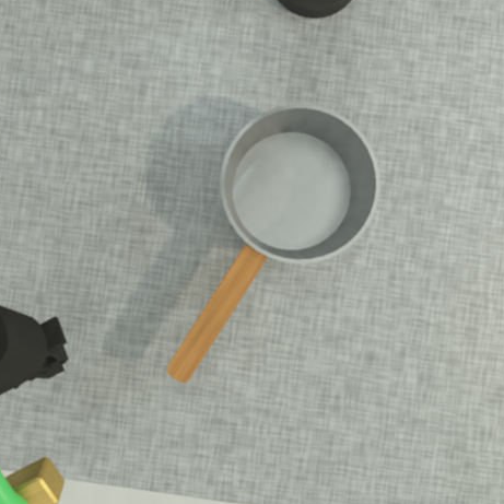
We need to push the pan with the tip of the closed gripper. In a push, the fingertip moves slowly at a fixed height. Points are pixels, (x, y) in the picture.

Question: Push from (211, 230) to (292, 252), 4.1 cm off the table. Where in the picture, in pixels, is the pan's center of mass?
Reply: (288, 197)

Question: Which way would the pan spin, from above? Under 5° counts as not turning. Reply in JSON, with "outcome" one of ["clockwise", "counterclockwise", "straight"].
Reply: {"outcome": "counterclockwise"}
